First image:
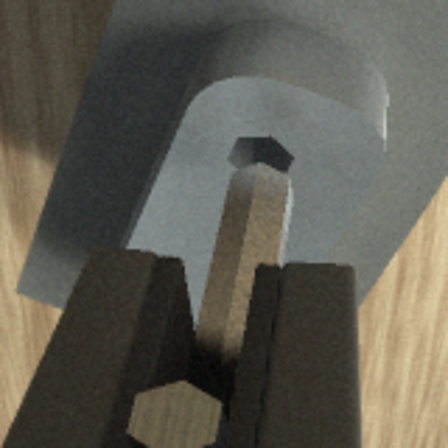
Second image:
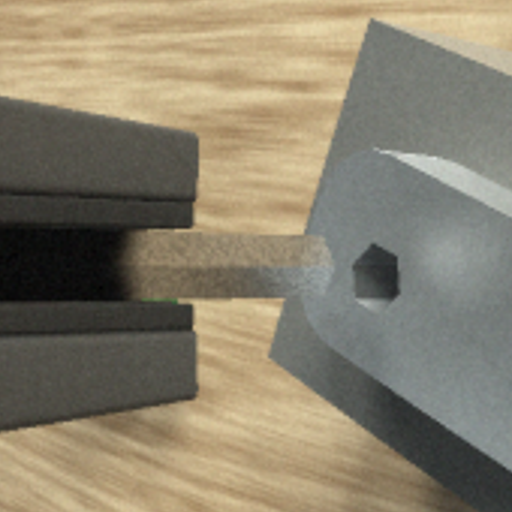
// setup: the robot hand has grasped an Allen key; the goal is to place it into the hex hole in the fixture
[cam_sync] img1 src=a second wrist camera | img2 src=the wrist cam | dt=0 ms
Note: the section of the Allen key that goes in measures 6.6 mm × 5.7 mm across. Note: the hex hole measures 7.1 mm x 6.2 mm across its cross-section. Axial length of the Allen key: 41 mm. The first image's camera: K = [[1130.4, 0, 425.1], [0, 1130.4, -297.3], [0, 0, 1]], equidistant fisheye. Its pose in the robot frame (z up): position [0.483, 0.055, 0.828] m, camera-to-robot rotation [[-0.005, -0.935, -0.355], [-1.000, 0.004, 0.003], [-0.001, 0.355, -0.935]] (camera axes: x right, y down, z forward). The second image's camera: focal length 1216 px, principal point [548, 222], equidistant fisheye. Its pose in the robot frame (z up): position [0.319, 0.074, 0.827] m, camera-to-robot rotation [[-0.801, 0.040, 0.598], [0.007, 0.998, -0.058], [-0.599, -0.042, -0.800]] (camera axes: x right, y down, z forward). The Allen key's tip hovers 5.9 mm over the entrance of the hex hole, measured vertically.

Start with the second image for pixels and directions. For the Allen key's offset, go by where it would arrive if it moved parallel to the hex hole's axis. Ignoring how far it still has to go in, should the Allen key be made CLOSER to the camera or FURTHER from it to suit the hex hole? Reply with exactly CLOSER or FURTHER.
CLOSER
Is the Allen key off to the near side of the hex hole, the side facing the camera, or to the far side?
far
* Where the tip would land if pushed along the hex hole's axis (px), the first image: [269, 143]
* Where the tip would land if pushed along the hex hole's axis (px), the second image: [359, 267]
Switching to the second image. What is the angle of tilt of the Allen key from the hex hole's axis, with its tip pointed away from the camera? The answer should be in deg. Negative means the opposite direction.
-2
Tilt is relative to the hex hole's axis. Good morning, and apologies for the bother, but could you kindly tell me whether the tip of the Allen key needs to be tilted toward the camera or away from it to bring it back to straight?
Away
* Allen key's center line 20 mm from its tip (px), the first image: [232, 340]
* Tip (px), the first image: [262, 184]
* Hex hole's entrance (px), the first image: [260, 158]
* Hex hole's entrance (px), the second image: [375, 278]
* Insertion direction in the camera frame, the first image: [0.00, -0.36, 0.93]
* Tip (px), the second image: [315, 266]
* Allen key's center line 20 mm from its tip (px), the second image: [134, 265]
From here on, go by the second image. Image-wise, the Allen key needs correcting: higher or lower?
Lower
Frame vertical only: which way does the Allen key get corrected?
Toward the bottom
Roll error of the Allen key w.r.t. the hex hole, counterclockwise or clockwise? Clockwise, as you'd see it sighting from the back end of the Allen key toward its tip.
Counterclockwise
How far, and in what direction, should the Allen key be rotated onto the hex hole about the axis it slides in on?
23 degrees clockwise
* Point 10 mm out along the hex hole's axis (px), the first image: [248, 229]
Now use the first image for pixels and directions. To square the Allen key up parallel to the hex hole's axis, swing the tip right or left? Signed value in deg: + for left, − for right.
1
